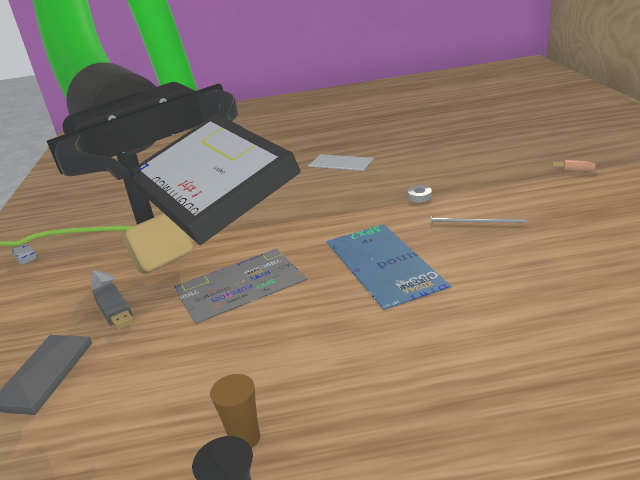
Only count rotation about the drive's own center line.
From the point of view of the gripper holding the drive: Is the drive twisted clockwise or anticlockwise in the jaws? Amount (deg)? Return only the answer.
Clockwise, 13°

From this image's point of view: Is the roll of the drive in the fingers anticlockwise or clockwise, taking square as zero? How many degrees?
Anticlockwise, 13°

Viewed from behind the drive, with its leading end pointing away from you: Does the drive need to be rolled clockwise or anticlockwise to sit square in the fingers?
Anticlockwise
